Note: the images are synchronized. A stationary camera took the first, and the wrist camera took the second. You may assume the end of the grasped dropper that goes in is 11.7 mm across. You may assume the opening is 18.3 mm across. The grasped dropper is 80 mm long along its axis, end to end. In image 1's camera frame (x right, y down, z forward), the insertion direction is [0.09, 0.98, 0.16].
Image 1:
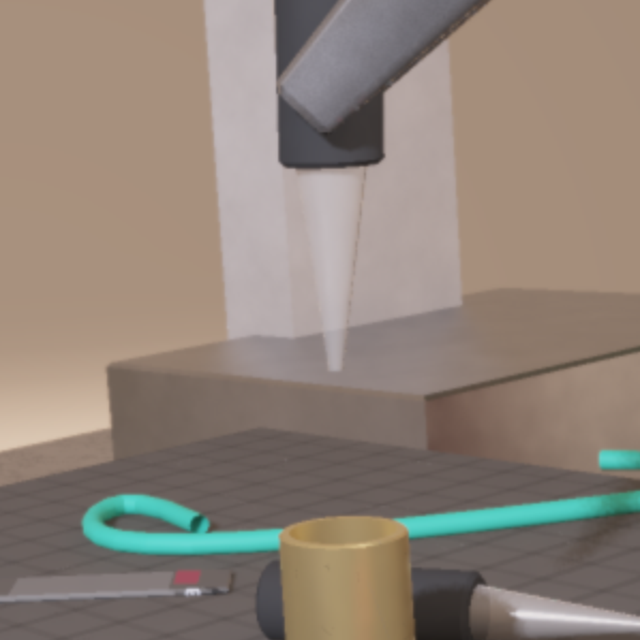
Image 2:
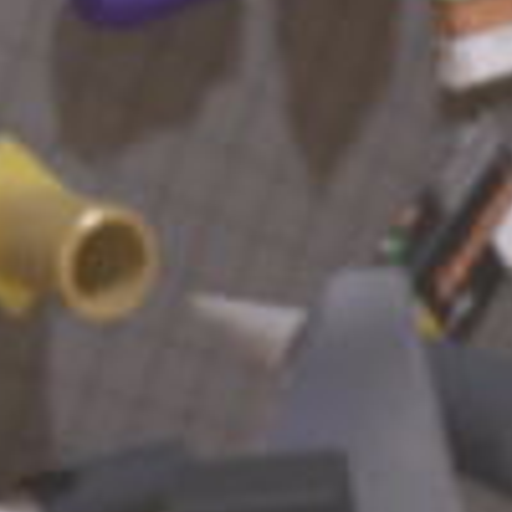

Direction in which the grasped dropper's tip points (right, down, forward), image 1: [0.05, 0.98, 0.18]
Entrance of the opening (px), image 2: [110, 265]
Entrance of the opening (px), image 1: [342, 530]
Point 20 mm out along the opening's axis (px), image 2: [170, 287]
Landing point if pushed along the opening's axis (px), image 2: [109, 270]
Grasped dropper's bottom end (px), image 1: [336, 369]

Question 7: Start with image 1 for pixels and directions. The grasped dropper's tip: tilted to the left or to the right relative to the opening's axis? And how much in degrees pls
Left, 2°

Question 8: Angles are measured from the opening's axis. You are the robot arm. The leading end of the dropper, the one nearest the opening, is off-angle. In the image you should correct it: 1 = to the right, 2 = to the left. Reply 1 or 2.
1
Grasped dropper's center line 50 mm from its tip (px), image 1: [329, 70]
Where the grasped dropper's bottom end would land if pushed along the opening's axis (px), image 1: [345, 529]

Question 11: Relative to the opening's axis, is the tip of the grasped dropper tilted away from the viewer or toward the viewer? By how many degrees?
Away, 1°
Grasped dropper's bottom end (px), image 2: [195, 302]

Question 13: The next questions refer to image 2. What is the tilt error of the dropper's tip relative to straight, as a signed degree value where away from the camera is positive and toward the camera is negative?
+2°
